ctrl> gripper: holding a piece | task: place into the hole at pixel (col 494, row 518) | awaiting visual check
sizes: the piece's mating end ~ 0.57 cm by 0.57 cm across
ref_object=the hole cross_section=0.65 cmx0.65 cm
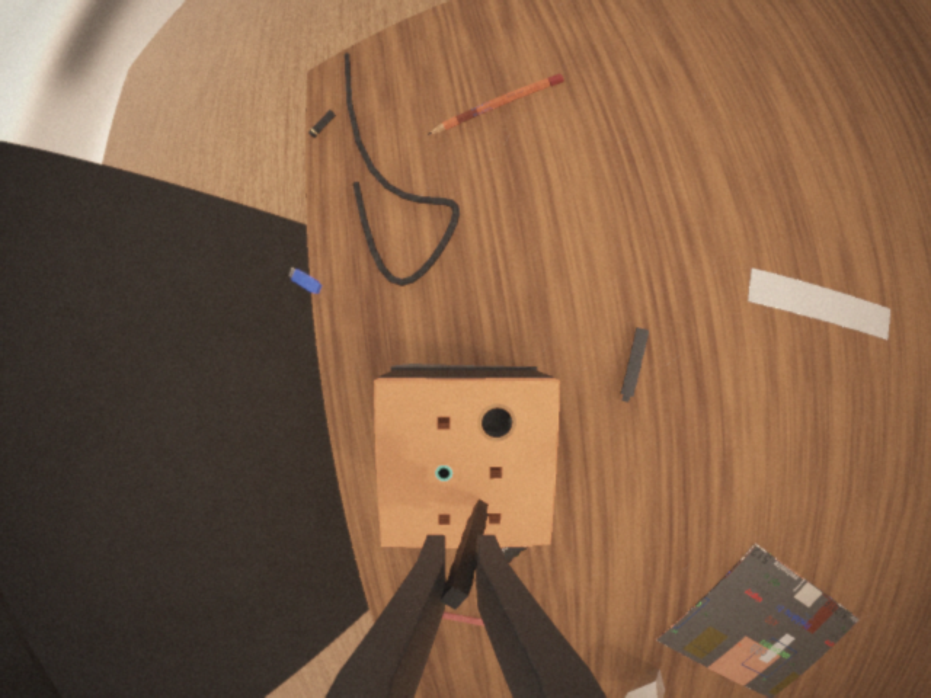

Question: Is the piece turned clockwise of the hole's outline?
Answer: Yes.
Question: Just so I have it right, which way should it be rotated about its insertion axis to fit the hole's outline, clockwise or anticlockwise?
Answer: Anticlockwise
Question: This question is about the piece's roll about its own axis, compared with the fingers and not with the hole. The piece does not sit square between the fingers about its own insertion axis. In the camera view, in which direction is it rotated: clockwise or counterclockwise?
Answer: Clockwise
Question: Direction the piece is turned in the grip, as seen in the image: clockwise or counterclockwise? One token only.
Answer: clockwise
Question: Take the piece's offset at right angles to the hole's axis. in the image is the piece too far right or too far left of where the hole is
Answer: too far left
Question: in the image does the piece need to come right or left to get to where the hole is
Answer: right
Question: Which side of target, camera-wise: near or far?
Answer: Near.
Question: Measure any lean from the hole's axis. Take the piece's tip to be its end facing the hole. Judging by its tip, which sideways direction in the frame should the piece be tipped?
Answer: Left
